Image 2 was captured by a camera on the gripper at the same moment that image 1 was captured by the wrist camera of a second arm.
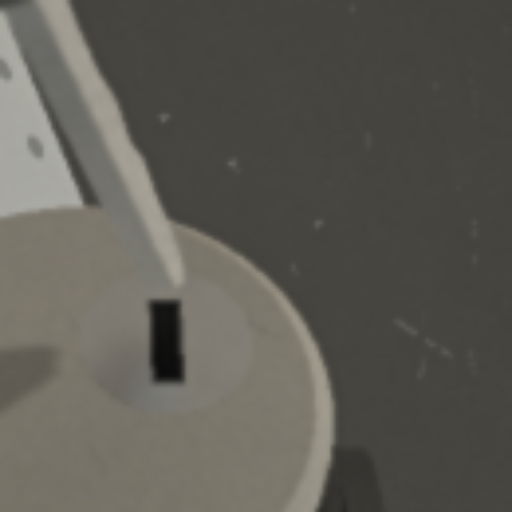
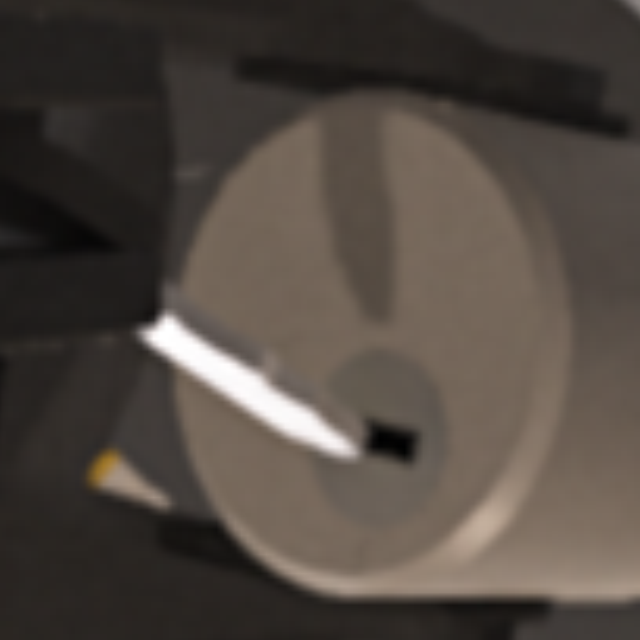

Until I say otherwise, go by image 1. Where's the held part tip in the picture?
x=169, y=274
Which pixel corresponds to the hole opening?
x=166, y=340
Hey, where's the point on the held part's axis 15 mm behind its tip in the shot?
x=106, y=143
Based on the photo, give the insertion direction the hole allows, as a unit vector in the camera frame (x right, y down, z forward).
[0.00, 0.56, 0.83]
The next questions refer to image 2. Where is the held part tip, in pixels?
x=351, y=440
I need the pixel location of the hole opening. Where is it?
x=376, y=438
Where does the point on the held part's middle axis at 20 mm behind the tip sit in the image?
x=195, y=333
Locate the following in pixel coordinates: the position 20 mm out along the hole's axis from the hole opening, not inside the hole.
x=199, y=425
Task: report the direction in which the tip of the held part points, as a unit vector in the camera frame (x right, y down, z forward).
[0.64, 0.44, 0.63]
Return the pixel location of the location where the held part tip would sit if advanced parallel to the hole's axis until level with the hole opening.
x=398, y=443
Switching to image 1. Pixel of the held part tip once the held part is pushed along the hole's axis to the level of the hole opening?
x=165, y=317
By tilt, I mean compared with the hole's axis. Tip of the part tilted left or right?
Right
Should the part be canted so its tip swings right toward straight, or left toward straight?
Left
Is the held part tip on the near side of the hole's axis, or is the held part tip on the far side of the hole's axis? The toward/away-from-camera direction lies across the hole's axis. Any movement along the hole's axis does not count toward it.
Far side
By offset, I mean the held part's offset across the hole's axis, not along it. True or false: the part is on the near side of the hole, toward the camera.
False
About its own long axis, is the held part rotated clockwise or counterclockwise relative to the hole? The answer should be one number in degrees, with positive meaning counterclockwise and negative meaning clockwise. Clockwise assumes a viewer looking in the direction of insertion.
+2
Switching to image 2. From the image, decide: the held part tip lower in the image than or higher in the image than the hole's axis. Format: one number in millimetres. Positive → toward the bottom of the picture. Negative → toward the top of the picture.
+0.3
